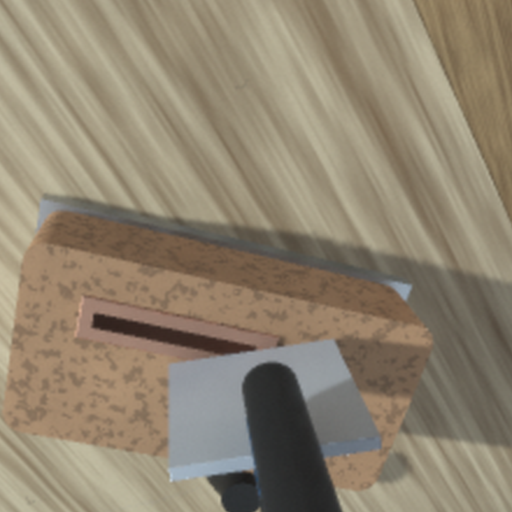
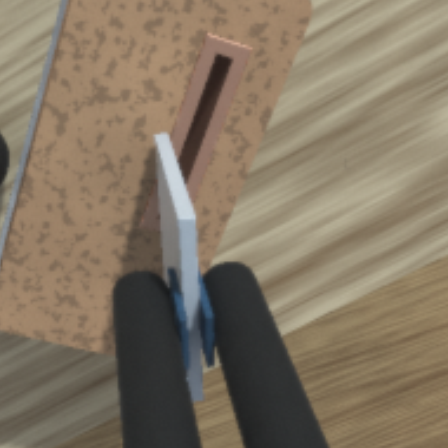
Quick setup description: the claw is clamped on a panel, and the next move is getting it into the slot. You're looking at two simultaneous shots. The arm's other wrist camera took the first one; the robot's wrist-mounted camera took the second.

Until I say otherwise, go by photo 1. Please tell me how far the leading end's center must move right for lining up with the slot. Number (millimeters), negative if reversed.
-20.0

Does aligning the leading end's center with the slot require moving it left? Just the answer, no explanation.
yes
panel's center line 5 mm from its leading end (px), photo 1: [253, 364]
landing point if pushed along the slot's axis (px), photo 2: [165, 212]
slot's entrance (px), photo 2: [193, 142]
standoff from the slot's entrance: 1.2 mm
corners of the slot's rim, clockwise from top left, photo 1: [94, 312], [263, 347], [258, 362], [91, 327]
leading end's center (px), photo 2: [166, 214]
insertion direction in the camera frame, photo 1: [-0.07, -0.47, 0.88]
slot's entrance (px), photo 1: [178, 338]

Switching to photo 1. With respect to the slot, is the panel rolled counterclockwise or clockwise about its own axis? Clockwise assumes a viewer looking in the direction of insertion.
counterclockwise

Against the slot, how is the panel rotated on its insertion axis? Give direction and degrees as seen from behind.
Anticlockwise 22°
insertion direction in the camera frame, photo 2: [-0.08, -0.47, 0.88]
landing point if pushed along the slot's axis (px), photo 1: [251, 354]
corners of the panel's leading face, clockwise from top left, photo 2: [154, 134], [167, 132], [176, 285], [164, 286]
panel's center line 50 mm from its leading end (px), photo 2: [189, 308]
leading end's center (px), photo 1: [251, 356]
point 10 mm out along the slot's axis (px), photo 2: [198, 155]

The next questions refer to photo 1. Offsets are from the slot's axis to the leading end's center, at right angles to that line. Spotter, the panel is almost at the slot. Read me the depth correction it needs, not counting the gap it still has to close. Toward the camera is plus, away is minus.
+8.2 mm

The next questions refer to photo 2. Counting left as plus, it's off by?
13.1 mm

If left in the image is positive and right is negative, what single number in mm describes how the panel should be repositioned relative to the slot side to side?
-13.1 mm
